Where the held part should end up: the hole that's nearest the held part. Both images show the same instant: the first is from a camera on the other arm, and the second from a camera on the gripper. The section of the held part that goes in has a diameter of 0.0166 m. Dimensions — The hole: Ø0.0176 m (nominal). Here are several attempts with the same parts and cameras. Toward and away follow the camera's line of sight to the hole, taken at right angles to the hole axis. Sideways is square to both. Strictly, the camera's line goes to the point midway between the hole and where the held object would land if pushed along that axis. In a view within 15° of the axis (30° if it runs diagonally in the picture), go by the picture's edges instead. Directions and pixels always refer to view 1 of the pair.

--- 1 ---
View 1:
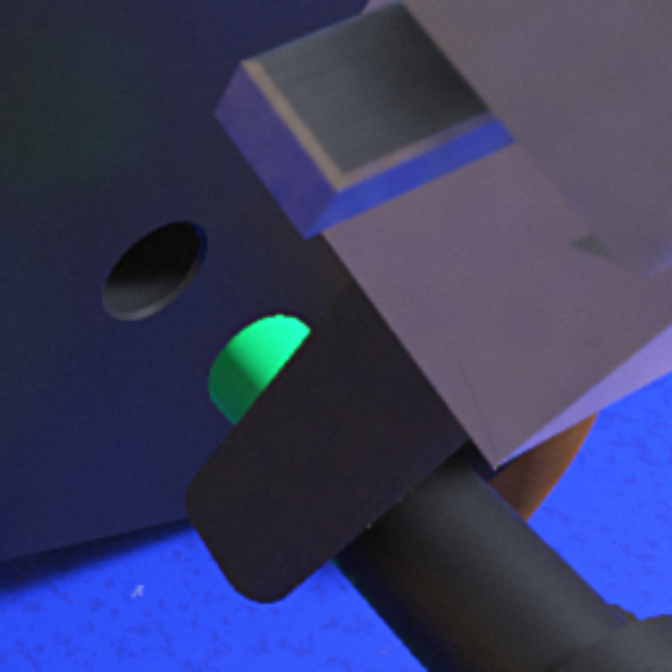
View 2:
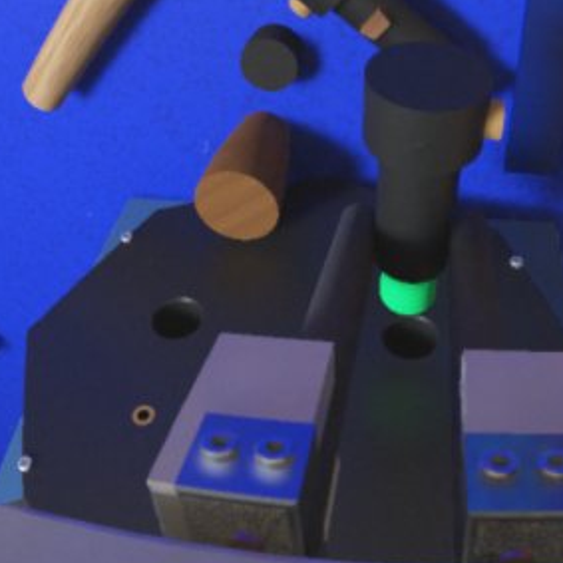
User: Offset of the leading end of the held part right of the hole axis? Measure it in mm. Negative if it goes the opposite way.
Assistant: 2
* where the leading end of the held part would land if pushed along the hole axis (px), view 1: (162, 263)

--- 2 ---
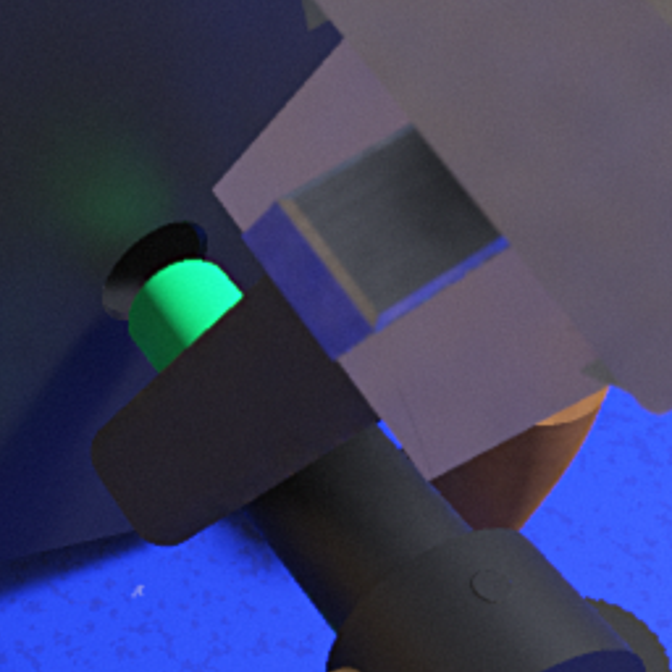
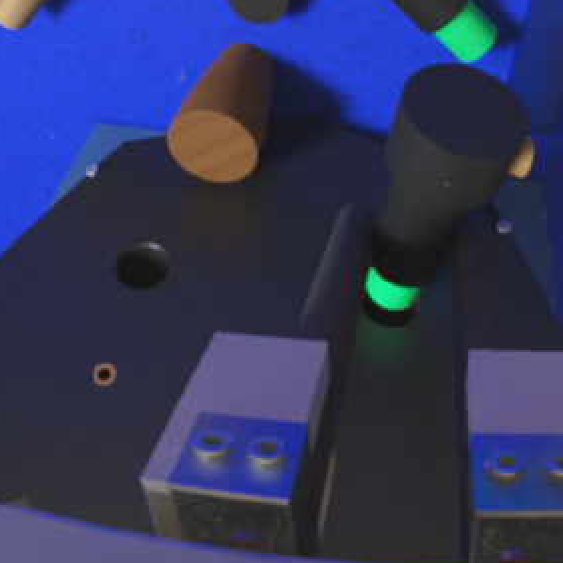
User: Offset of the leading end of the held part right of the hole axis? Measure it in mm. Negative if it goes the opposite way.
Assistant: -1
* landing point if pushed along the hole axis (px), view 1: (154, 281)

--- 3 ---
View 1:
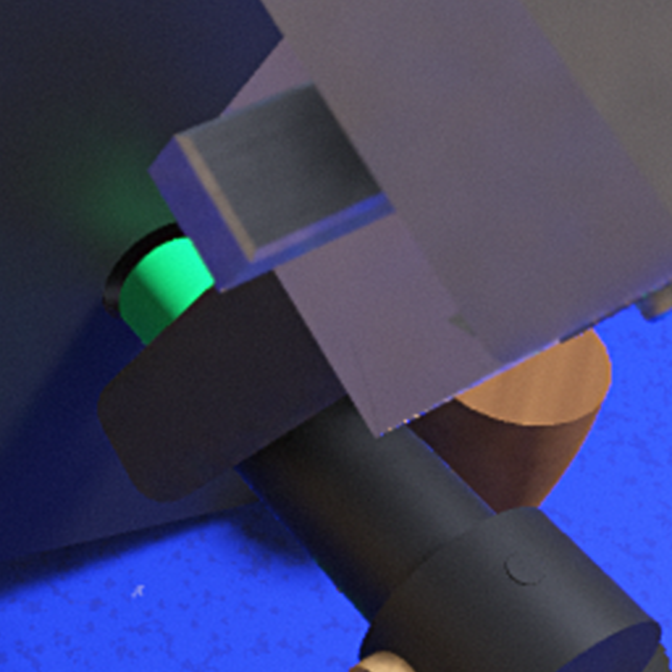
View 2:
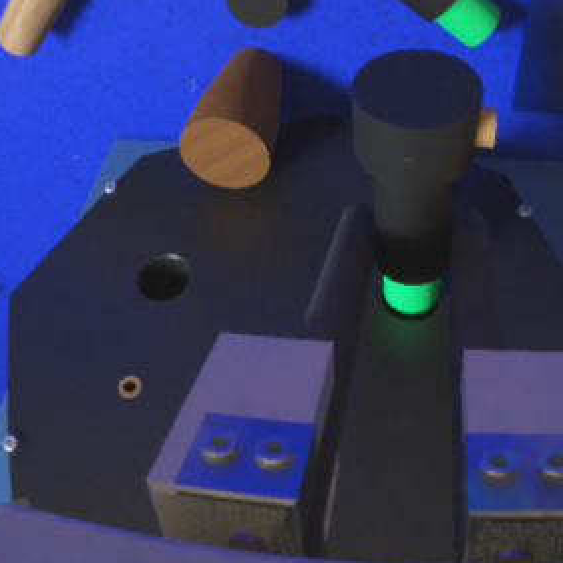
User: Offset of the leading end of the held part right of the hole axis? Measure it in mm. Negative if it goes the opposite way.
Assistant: 0
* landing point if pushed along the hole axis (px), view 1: (155, 272)

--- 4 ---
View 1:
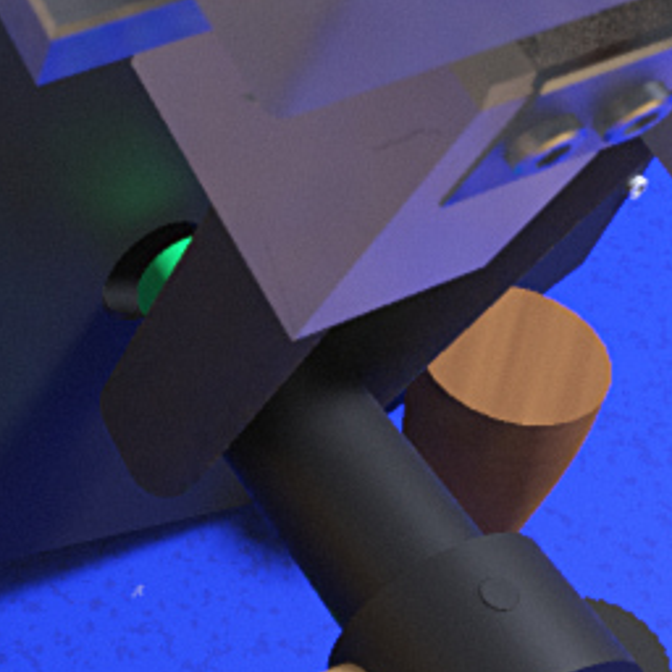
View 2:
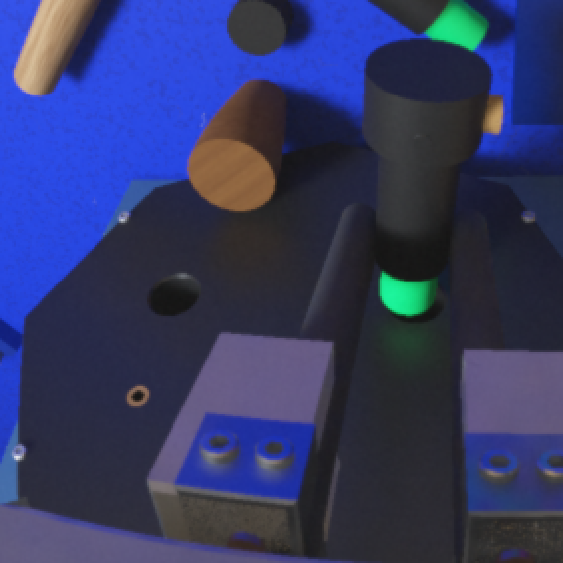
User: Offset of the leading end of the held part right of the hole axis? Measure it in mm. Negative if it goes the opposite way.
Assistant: 3
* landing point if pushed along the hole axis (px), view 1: (168, 259)

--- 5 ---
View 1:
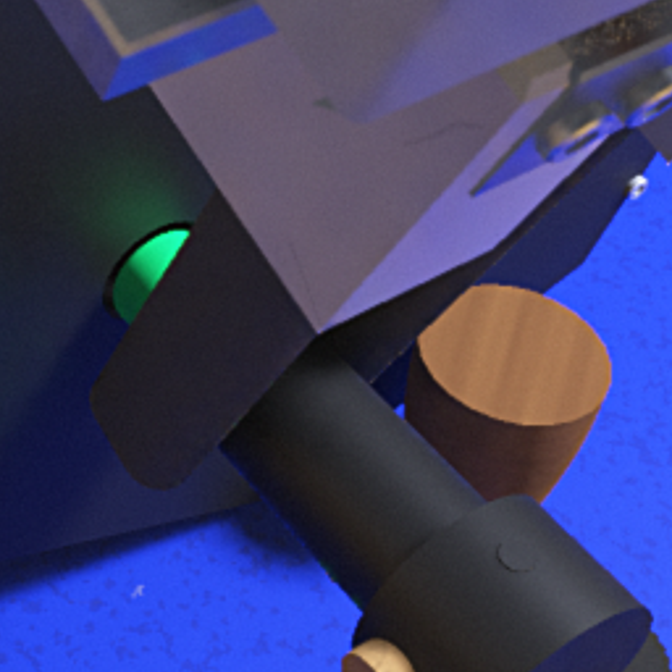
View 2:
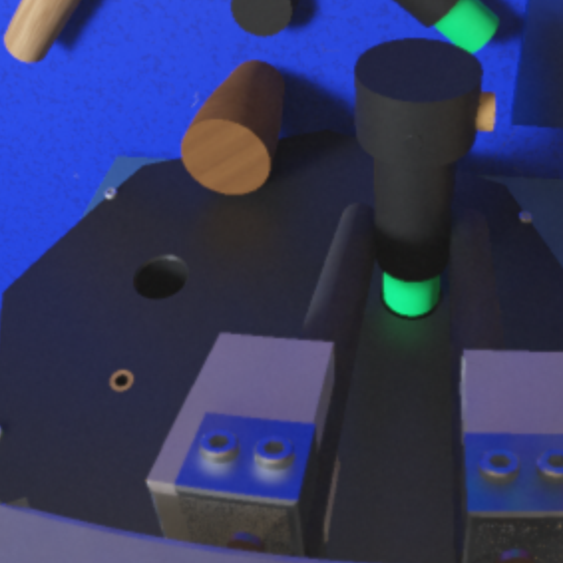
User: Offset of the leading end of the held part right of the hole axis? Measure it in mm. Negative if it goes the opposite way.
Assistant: 0
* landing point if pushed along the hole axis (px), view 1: (155, 271)
